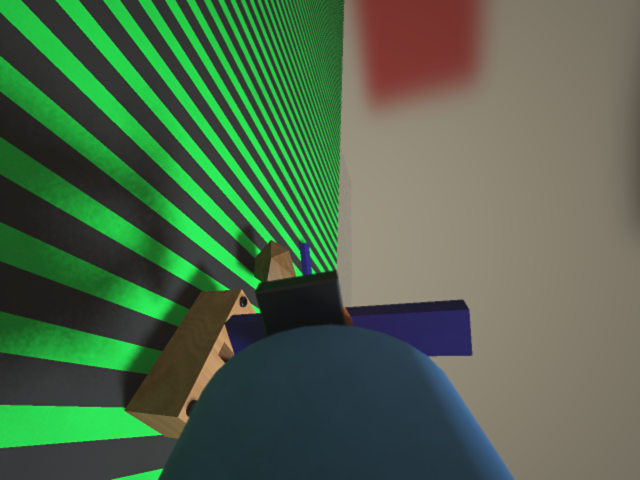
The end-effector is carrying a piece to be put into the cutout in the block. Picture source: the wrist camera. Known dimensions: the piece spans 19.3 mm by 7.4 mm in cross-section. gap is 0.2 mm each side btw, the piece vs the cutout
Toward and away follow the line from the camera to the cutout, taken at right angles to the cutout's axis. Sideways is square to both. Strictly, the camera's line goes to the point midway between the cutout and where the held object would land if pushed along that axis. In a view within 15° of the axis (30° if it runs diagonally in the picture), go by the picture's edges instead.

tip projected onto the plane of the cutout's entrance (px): (205, 336)
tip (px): (234, 336)
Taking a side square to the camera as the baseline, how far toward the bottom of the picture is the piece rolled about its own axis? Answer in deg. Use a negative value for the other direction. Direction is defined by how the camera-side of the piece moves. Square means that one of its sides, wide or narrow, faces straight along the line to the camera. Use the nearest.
34.3
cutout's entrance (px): (229, 357)
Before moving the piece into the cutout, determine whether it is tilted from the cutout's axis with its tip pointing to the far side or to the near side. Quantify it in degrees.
near side, 0.8°
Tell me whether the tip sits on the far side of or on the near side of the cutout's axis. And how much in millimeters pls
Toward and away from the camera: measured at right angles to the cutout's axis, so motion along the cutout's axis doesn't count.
near side, 22.5 mm
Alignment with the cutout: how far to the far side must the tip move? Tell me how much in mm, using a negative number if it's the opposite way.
22.5
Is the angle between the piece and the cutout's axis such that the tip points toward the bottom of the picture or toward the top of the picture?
down
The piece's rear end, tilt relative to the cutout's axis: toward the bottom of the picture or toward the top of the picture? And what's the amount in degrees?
up, 2.1°
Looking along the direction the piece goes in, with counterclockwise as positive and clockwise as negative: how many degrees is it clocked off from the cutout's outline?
-21.6°
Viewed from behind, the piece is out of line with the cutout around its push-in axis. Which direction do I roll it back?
Counterclockwise
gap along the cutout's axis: 16.7 mm
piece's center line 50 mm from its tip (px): (336, 332)
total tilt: 2.3°
